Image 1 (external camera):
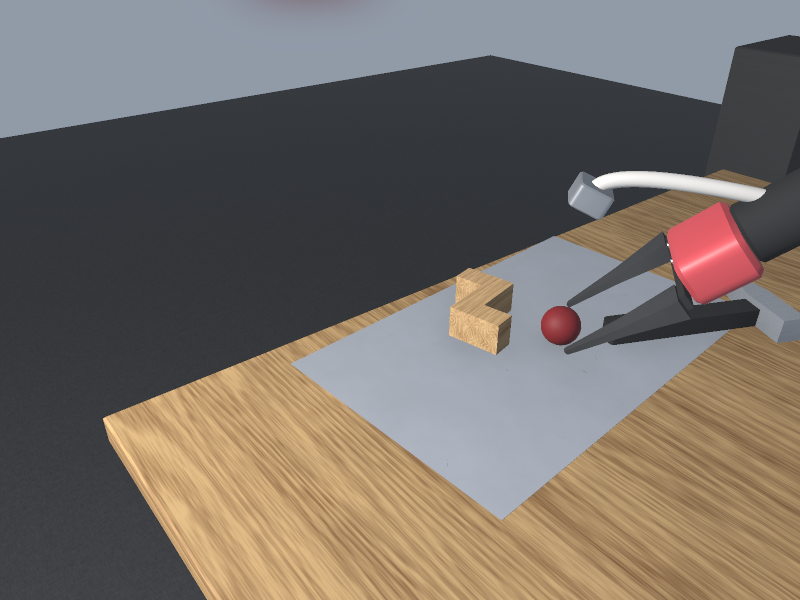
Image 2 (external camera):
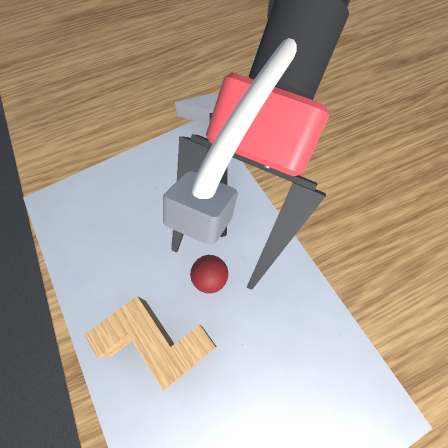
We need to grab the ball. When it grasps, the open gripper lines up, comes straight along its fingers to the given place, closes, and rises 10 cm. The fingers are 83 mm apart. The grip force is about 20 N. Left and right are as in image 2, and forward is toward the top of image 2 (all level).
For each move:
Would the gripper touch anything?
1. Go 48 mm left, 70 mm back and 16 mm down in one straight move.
Yes.
